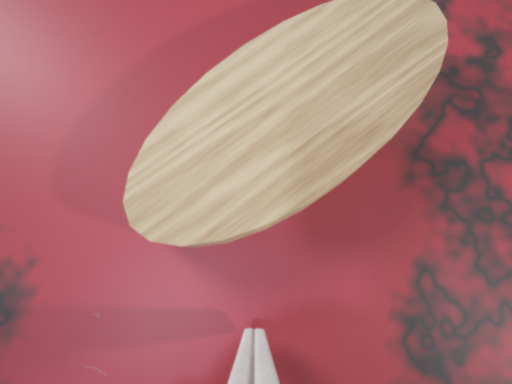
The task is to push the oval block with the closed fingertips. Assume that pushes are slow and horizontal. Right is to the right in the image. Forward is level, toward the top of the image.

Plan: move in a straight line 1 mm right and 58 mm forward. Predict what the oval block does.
It slides, and turns clockwise by about 10° (seen from above).
